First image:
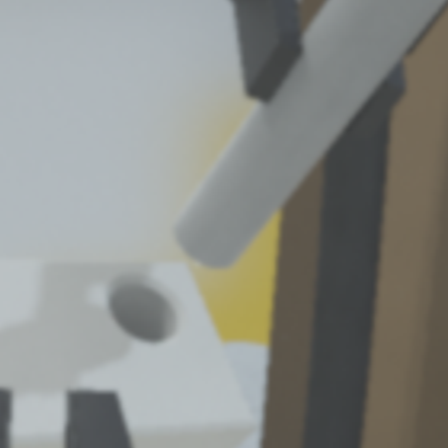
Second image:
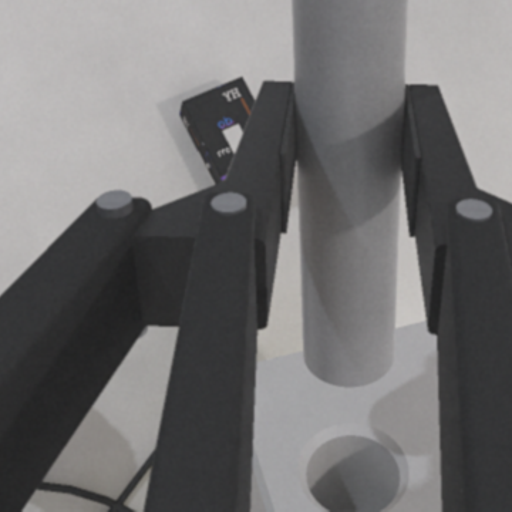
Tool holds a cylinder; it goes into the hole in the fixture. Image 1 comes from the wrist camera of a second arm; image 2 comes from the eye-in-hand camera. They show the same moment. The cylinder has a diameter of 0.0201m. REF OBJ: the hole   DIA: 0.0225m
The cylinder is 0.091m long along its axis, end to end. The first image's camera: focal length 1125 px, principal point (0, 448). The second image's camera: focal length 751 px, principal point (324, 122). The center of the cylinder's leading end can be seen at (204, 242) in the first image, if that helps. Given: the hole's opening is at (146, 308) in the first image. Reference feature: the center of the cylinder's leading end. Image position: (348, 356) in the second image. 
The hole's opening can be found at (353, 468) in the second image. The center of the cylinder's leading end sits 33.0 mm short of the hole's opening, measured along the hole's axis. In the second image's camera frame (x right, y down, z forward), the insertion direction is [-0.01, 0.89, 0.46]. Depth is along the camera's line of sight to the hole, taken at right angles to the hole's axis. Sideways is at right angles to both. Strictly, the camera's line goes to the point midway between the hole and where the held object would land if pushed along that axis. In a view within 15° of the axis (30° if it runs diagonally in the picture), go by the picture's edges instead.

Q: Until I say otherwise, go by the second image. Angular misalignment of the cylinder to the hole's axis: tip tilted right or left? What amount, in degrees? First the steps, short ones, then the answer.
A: Tip at (348, 356)
50 mm back along its center line: (349, 158)
If it were straight, that would be at (355, 160)
The difference has a component of 6.4 px left
At about 5.25 px/mm, that's 6.4 / 5.25 = 1.2 mm
Its rear end leans asin(1.2 / 50) = 1° that way, so its tip points right
Final answer: Right, 1°
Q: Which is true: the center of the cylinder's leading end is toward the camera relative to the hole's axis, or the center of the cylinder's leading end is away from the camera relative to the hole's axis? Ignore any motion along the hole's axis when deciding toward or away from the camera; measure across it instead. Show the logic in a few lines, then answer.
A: The second image: tip at (348, 356), hole at (353, 468)
The first image: tip at (204, 242), hole at (146, 308)
Let g be the gap along the axis, d the offset away from the second image's camera, and s the offset to the right in the second image
s ≈ -2.1 mm
In the second image it looks 22.4 mm out along the axis: 0.62 g + 0.79 d + 0.01 s = 22.4
In the first image it looks 23.2 mm out along the axis: 0.74 g - 0.62 d - 0.26 s = 23.2
Solving: g = 32.8 mm, d = 2.6 mm
Final answer: Away
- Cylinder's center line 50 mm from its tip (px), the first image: (307, 104)
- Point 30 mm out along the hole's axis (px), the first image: (192, 240)
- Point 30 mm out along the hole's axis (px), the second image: (357, 375)
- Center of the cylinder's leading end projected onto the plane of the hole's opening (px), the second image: (345, 458)
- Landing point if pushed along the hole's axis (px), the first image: (152, 317)
